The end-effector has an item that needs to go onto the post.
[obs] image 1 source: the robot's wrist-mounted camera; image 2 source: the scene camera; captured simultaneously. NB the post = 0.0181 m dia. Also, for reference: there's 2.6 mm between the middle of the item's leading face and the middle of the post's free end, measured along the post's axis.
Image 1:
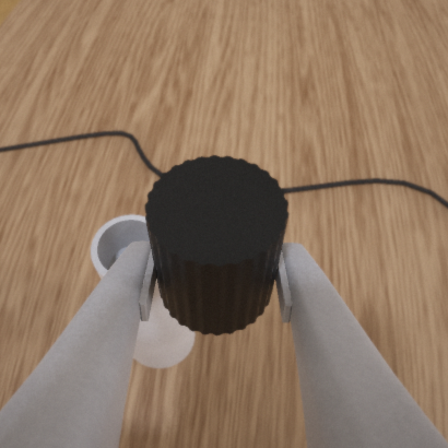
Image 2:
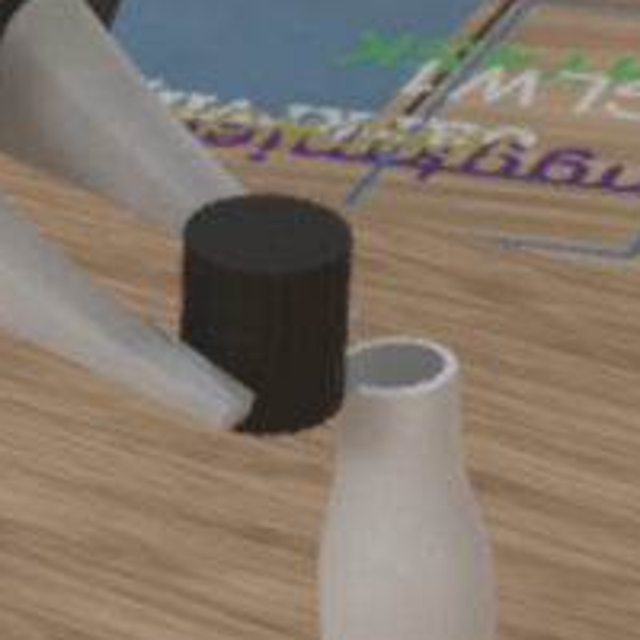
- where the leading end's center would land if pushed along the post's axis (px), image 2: (262, 410)

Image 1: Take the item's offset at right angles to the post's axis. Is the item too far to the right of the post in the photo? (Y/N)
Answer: Y

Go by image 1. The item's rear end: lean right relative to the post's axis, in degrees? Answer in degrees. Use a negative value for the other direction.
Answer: 1.4
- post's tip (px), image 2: (394, 365)
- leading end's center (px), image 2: (261, 393)
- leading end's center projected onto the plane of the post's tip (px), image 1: (215, 289)
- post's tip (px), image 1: (128, 247)
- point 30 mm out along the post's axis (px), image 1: (102, 163)
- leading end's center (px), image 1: (215, 284)
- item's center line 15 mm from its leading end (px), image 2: (265, 301)
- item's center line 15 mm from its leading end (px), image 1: (216, 243)

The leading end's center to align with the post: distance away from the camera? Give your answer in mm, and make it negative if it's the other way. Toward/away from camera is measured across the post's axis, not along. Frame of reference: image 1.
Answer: 14.1

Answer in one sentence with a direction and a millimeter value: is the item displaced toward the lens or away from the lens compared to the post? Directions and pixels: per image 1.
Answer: It is displaced 14.1 mm toward the lens.

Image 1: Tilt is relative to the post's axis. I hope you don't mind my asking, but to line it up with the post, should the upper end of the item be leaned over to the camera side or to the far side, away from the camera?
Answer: Camera side

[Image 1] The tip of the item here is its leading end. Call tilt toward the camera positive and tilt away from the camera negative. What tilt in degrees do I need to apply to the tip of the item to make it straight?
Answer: -6.2°
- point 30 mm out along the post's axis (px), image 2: (383, 175)
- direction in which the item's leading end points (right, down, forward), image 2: [0.02, 0.87, 0.50]
